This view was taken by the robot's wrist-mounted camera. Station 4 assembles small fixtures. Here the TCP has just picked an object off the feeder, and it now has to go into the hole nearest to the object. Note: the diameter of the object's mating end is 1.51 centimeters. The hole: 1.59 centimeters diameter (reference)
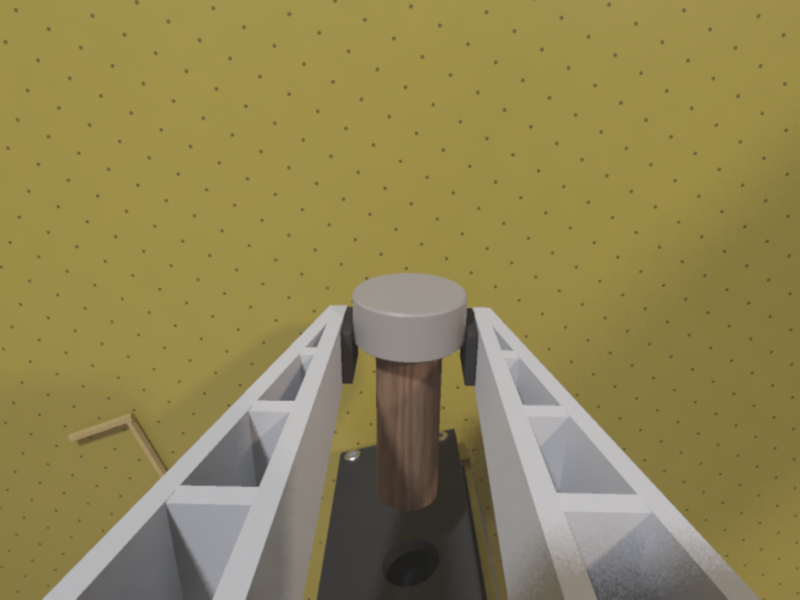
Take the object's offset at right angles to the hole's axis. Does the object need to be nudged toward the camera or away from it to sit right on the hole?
Away from it
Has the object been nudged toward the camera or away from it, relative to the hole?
Toward it
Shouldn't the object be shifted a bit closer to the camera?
No
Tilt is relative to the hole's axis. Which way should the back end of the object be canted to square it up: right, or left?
It should be canted left.
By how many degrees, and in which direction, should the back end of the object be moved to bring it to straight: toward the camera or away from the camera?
5°, away from the camera
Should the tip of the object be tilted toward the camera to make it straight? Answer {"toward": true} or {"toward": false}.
{"toward": true}
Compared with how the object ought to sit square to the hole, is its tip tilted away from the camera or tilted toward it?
Away from the camera
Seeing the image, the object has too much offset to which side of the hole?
The right
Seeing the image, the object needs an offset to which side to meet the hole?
The left
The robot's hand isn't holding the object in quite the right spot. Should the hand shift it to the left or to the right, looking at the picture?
It should shift it to the left.
